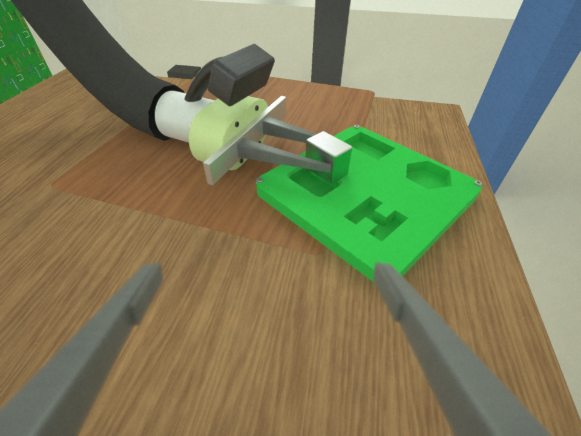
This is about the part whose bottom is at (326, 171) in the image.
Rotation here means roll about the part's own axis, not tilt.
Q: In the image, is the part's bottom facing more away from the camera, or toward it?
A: Away
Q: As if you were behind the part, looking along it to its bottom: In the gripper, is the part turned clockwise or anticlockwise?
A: Clockwise
